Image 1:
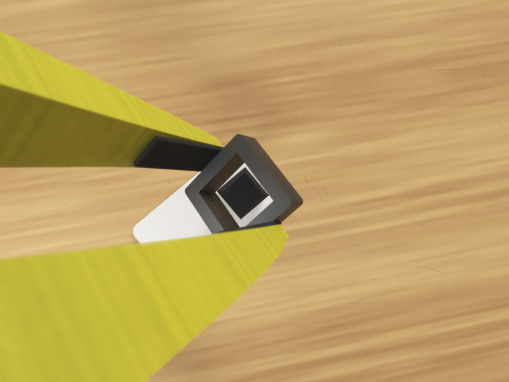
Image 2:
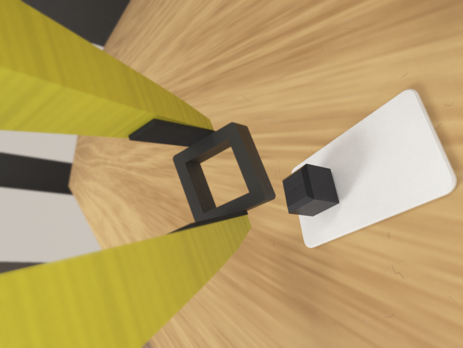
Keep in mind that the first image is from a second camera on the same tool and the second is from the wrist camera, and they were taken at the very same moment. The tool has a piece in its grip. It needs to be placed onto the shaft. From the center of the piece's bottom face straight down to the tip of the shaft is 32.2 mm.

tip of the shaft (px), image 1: [243, 193]
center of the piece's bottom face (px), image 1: [249, 195]
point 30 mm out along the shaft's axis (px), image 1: [248, 194]
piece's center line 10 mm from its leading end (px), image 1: [234, 196]
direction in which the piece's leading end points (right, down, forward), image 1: [0.48, -0.01, 0.88]
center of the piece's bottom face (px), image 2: [229, 176]
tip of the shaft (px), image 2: [294, 188]
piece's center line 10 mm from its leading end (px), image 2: [215, 176]
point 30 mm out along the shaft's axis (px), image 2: [234, 178]
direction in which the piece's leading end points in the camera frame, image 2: [0.48, -0.01, 0.88]
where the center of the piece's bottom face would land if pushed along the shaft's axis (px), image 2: [294, 187]
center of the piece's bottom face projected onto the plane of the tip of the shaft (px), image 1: [243, 194]
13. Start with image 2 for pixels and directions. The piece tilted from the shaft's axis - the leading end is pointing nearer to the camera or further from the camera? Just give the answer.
further
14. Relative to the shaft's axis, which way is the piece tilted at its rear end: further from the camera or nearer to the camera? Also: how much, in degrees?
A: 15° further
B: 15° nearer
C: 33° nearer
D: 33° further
C
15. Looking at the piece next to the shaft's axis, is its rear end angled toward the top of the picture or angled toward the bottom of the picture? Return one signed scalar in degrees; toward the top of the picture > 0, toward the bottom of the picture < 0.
-5
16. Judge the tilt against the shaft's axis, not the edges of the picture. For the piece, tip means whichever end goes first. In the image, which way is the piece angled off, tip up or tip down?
Tip up
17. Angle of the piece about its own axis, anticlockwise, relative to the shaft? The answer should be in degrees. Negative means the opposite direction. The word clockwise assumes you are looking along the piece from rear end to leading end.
0
